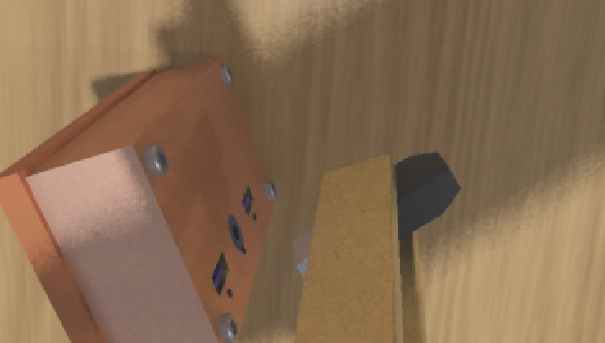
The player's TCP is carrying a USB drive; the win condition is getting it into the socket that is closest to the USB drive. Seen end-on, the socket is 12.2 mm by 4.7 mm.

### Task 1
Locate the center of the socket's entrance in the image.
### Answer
(220, 273)
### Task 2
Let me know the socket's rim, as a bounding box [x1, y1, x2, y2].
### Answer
[211, 251, 229, 297]
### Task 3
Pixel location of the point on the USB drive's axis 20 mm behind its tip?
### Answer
(378, 212)
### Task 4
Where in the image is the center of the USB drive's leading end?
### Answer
(299, 260)
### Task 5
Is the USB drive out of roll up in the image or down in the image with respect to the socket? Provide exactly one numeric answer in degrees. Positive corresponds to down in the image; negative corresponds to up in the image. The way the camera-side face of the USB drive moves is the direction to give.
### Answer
4.3
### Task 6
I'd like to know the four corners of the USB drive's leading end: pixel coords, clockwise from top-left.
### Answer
(292, 239), (303, 254), (306, 282), (295, 266)
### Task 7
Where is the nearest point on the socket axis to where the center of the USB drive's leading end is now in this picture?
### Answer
(296, 250)
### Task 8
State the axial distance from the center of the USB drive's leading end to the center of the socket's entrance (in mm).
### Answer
17.3
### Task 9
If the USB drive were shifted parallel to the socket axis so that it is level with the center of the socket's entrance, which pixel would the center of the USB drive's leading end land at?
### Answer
(223, 283)
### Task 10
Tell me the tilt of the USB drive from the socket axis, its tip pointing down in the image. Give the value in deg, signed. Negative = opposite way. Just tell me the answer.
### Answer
14.0
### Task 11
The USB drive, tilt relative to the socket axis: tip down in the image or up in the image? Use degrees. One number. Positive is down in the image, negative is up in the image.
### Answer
14.0
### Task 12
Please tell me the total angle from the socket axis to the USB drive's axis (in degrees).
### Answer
14.1
